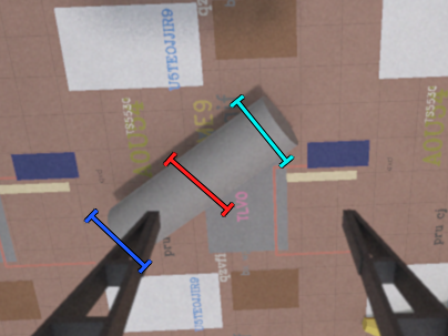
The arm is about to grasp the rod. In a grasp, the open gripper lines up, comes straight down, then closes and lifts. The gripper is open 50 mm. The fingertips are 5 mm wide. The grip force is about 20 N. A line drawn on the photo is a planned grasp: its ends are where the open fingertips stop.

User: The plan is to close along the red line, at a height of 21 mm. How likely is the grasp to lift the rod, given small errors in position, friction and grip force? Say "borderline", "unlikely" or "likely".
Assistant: likely
